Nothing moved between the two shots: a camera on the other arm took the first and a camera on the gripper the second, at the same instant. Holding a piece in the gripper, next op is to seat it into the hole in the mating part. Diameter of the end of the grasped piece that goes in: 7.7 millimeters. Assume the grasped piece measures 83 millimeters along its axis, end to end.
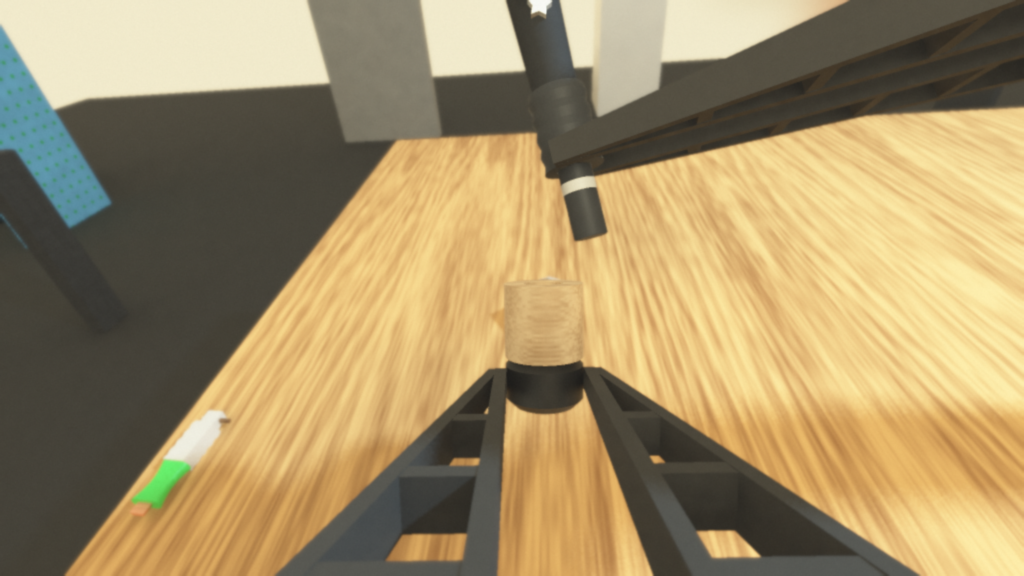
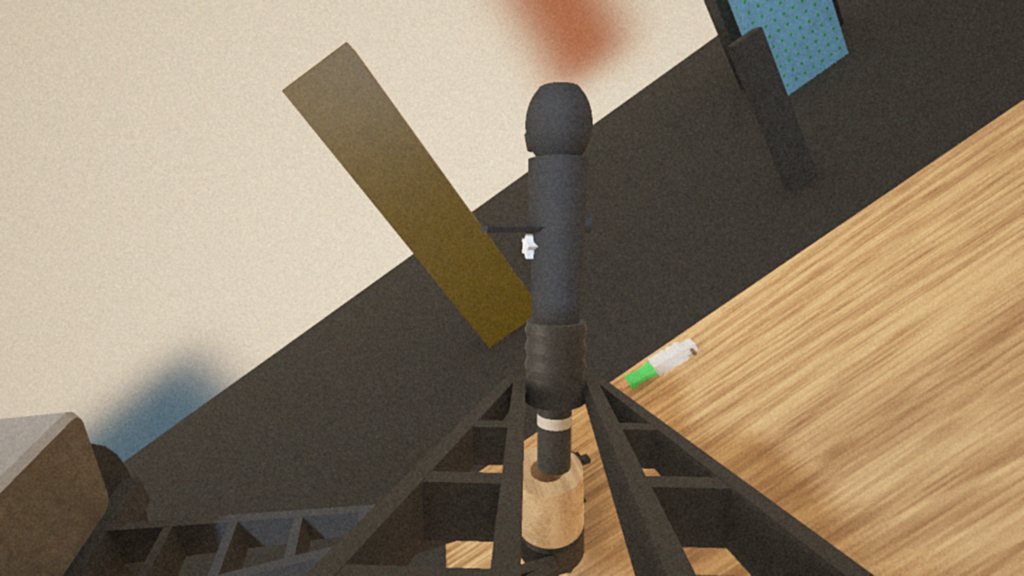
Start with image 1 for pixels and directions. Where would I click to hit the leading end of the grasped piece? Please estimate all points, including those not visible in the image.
[591, 237]
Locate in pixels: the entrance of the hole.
[543, 283]
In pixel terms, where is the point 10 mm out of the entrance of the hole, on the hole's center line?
[542, 239]
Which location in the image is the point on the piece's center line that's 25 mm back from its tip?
[564, 129]
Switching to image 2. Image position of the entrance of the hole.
[547, 469]
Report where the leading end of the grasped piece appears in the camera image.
[553, 467]
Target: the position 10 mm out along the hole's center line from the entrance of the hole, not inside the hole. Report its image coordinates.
[545, 437]
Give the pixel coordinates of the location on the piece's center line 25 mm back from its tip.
[555, 359]
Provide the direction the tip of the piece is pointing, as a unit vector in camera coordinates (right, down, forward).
[0.00, 0.99, 0.12]
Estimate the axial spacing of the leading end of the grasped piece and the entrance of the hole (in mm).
10
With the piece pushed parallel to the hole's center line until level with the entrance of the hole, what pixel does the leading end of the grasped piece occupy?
[555, 501]
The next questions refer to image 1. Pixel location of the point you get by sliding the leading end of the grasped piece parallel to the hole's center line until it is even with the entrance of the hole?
[591, 282]
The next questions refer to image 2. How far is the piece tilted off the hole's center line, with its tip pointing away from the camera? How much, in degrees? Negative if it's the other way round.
-14
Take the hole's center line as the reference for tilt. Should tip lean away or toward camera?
away
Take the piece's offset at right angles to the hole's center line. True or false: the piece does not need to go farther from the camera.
False
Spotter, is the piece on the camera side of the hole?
Yes
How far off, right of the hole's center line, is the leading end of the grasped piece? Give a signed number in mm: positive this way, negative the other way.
2
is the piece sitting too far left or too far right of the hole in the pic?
too far right
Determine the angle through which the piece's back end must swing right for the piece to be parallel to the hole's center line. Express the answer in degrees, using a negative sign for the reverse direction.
-4
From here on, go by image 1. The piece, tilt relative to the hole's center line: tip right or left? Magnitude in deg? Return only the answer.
13° right
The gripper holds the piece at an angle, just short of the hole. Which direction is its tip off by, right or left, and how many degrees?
Right, 13 degrees
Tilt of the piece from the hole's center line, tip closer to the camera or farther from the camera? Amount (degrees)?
6° closer
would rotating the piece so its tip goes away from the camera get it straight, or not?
yes
